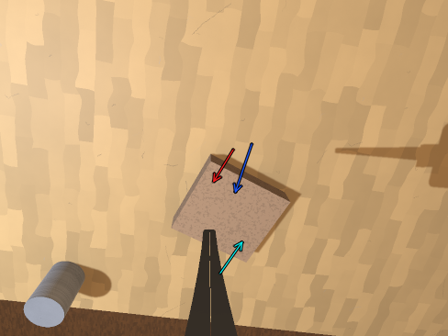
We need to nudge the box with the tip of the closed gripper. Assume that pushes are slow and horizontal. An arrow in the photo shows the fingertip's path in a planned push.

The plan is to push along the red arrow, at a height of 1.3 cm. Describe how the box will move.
It slides, and turns counterclockwise by about 15° (seen from above).
